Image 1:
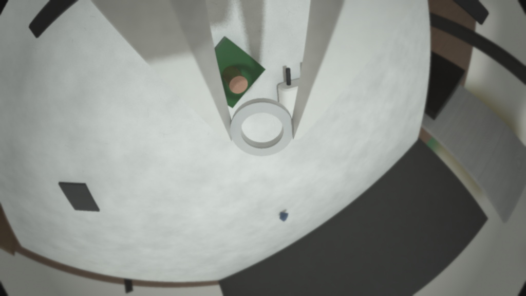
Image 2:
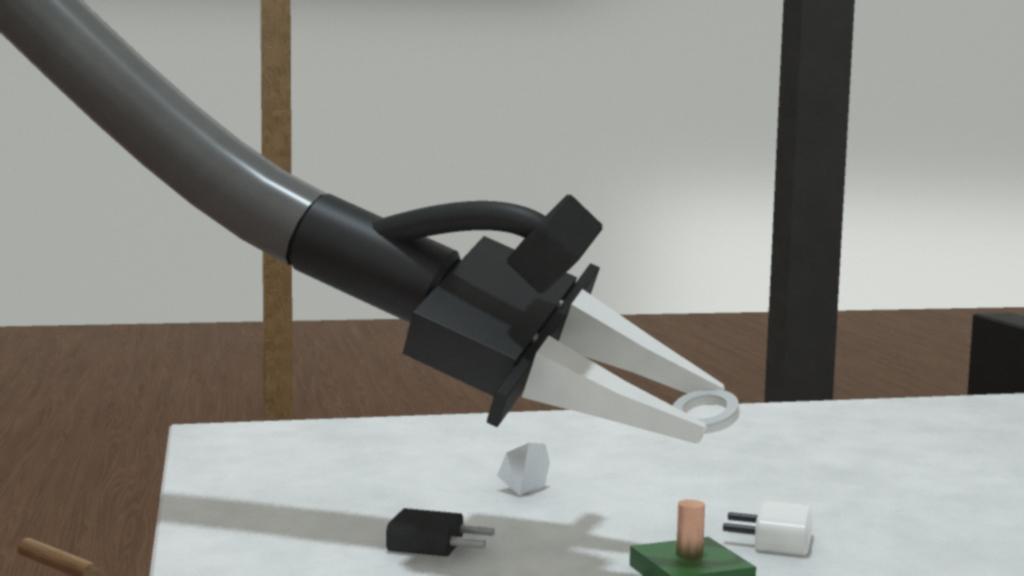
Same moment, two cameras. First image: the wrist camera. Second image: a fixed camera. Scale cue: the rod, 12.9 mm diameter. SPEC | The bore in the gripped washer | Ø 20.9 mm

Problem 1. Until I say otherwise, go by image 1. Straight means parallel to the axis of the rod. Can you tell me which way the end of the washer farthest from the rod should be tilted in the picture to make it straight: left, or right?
Right

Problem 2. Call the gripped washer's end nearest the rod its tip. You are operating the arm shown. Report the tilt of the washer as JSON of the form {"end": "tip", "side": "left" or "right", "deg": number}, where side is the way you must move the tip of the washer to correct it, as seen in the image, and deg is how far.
{"end": "tip", "side": "left", "deg": 20}

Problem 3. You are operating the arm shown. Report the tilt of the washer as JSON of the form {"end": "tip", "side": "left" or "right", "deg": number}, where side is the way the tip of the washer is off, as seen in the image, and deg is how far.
{"end": "tip", "side": "right", "deg": 20}

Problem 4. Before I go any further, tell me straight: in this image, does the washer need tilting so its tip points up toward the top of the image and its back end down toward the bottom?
Yes

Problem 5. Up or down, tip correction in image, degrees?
Up 5°

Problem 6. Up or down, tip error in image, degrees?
Down 5°

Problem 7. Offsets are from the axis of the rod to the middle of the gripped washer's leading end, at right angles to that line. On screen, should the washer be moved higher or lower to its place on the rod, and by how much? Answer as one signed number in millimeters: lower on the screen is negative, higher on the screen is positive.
+5 mm

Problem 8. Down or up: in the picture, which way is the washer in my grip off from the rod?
down

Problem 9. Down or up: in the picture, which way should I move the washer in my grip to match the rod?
up
